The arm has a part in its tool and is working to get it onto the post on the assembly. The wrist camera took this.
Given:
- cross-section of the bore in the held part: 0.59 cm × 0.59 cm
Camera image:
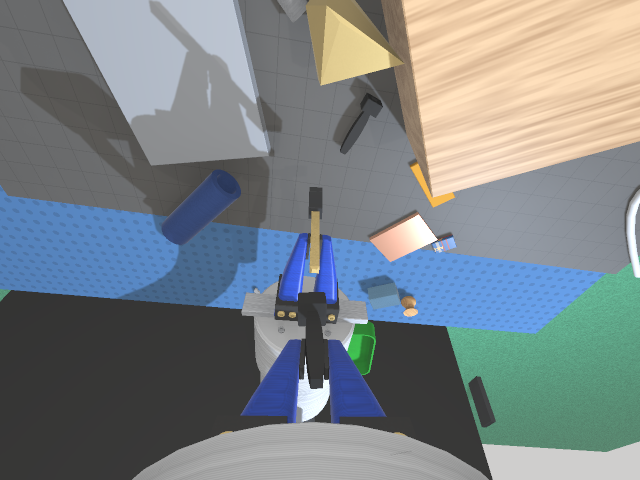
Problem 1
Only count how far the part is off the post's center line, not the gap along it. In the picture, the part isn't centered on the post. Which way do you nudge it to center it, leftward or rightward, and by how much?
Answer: Rightward, 1 mm
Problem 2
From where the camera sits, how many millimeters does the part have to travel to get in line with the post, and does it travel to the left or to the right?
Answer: 1 mm, to the right
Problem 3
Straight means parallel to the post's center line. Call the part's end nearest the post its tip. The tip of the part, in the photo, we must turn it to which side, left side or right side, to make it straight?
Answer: right
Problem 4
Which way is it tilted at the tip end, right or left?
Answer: left
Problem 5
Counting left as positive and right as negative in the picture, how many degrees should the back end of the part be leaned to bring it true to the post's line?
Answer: 3°
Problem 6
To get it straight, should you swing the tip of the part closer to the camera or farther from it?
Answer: closer
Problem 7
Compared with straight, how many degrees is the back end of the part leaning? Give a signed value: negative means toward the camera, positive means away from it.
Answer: -13°
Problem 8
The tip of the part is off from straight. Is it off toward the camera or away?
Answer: away
